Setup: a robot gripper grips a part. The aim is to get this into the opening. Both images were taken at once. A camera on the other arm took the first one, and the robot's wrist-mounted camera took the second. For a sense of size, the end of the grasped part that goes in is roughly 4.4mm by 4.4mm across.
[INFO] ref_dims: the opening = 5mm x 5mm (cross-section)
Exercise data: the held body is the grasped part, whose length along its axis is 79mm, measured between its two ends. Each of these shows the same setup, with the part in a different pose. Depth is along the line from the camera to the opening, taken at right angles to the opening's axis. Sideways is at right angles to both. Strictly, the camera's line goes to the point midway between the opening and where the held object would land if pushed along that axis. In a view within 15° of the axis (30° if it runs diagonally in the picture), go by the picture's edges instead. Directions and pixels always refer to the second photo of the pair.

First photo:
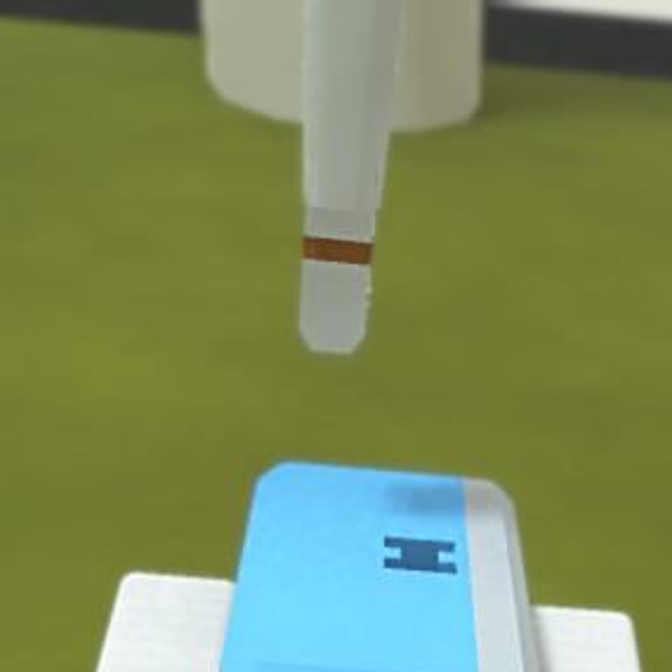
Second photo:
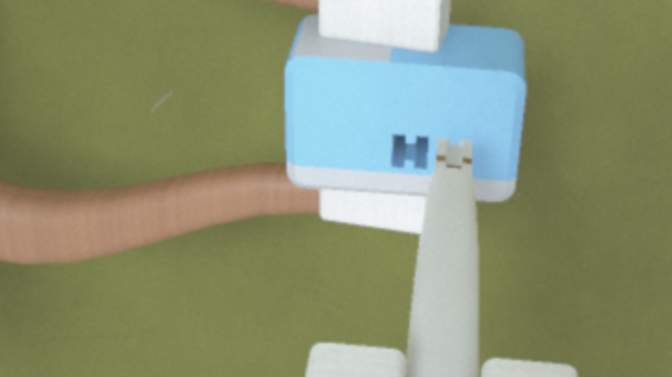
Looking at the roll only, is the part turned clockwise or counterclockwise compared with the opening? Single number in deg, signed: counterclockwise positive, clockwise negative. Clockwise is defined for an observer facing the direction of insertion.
-2
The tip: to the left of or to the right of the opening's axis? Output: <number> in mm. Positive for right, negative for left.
6
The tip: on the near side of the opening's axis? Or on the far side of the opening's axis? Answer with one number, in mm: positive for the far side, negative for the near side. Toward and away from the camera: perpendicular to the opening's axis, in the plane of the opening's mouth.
-7
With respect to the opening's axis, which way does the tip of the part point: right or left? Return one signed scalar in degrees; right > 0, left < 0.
0

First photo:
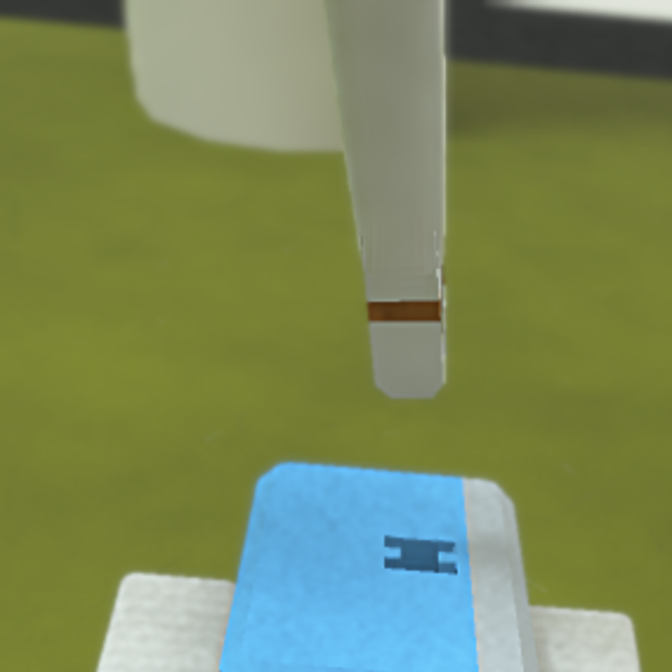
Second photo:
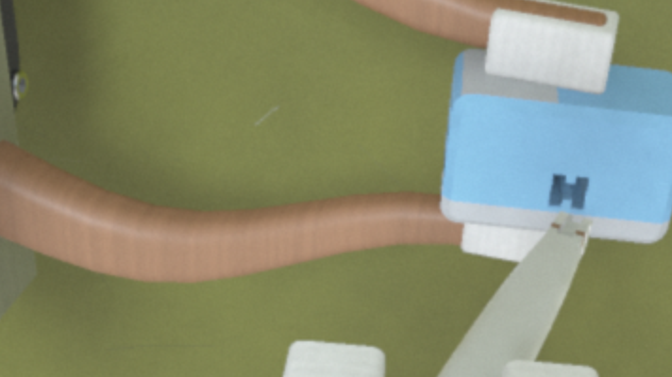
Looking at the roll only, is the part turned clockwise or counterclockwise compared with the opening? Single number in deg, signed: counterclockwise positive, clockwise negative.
-4
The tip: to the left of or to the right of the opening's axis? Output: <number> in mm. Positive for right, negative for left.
0
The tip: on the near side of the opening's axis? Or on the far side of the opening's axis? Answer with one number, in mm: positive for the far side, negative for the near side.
-2
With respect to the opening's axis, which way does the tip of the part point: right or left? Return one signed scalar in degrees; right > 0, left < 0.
13

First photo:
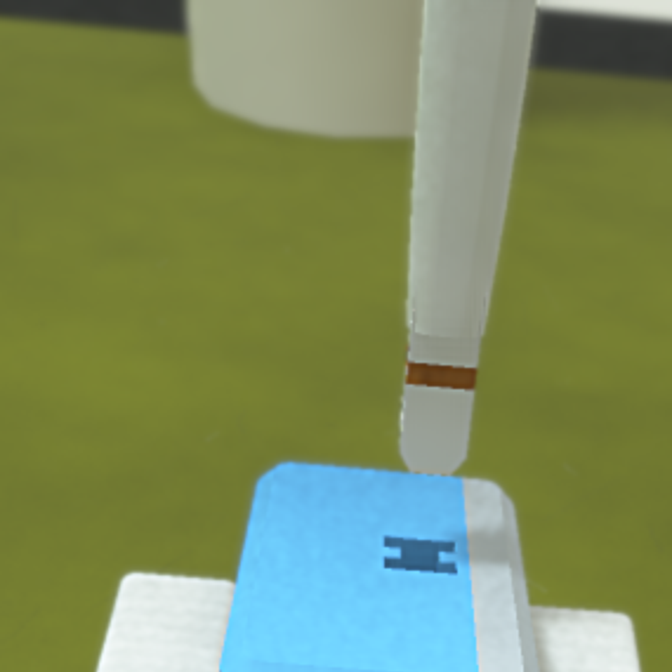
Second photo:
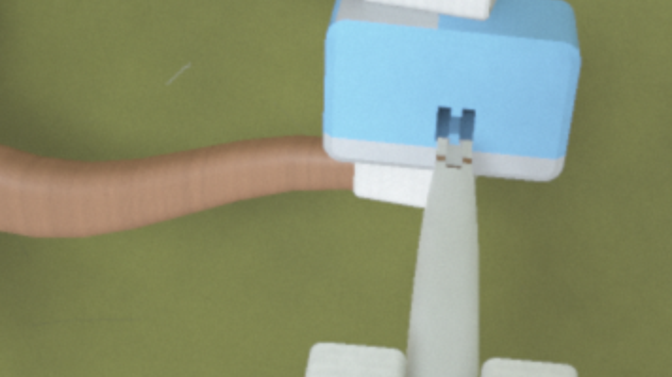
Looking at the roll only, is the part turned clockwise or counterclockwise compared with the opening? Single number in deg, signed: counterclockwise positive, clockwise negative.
0
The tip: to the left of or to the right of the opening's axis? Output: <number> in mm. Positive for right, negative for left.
0
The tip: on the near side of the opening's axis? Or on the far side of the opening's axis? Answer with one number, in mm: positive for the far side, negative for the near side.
0
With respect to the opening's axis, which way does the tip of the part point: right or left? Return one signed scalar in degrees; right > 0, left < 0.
0

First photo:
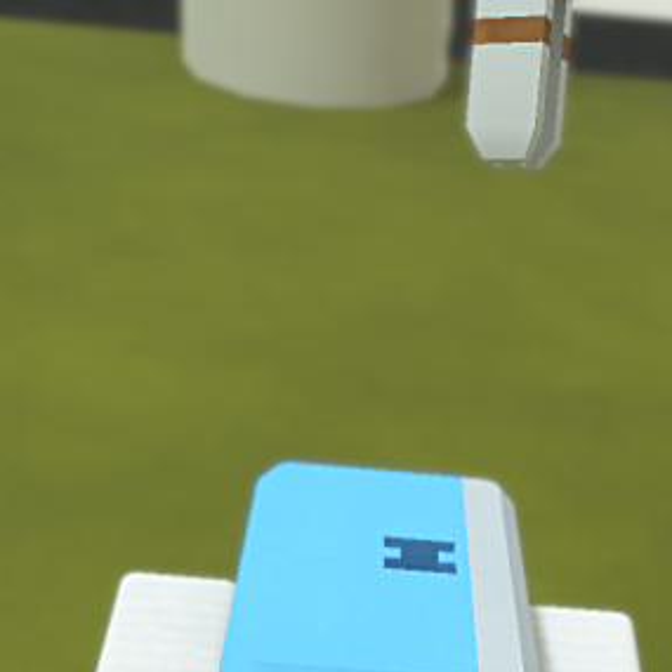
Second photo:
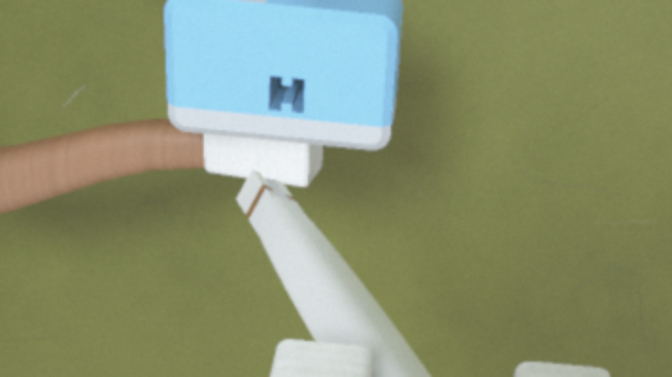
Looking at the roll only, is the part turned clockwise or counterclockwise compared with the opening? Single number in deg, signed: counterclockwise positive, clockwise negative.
-28
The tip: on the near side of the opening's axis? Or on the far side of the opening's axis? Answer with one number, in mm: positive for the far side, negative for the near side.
3
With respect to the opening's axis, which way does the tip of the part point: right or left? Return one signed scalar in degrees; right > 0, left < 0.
-22

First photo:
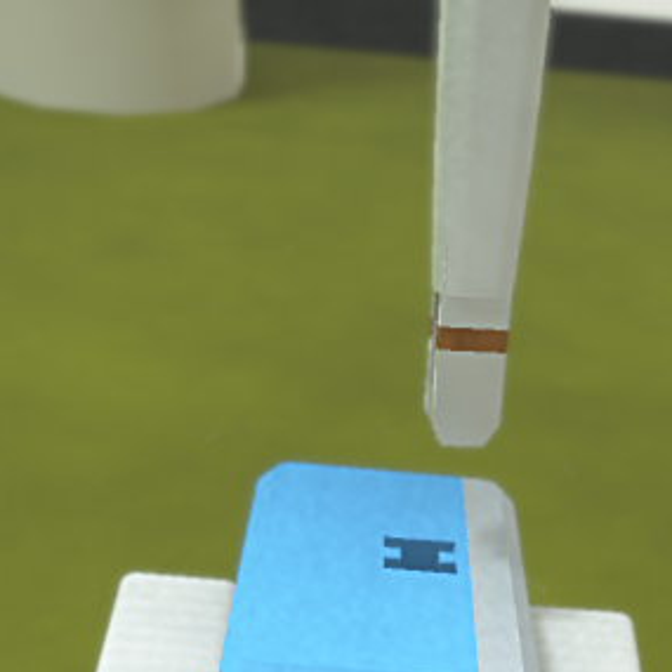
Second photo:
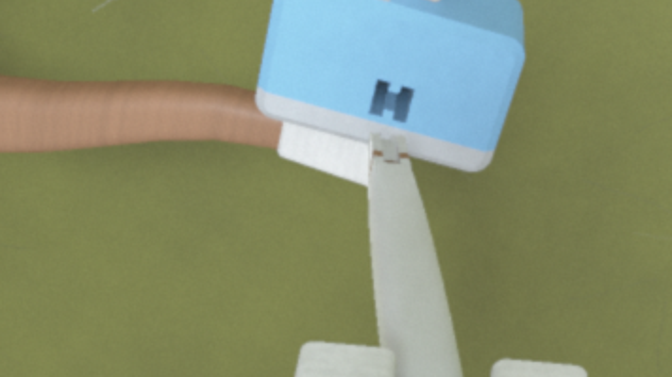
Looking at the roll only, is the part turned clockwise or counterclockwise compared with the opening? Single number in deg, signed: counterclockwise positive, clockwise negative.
6
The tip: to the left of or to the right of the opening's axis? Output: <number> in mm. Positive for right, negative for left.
0
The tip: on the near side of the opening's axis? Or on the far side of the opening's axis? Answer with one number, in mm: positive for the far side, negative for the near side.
2
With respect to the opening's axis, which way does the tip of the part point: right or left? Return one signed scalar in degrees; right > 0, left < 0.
-9

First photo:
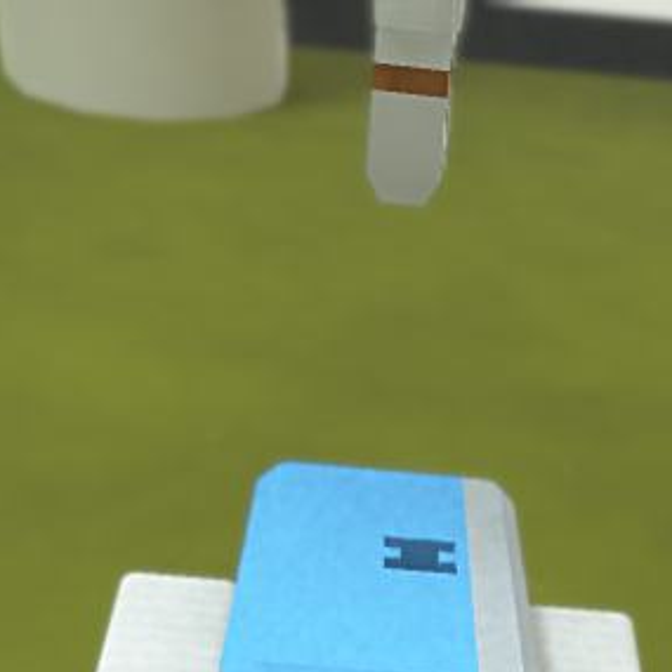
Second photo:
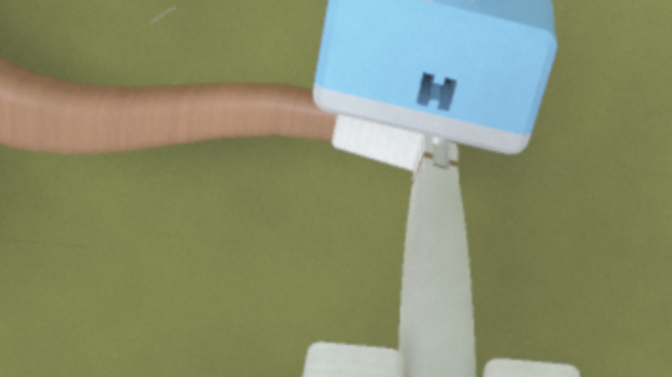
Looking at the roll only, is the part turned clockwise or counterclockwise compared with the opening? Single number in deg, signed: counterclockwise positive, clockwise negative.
-6
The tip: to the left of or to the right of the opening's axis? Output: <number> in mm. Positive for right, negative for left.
0
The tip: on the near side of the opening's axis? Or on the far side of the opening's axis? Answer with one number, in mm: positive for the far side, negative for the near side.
-3
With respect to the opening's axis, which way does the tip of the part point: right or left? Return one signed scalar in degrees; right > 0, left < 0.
-2
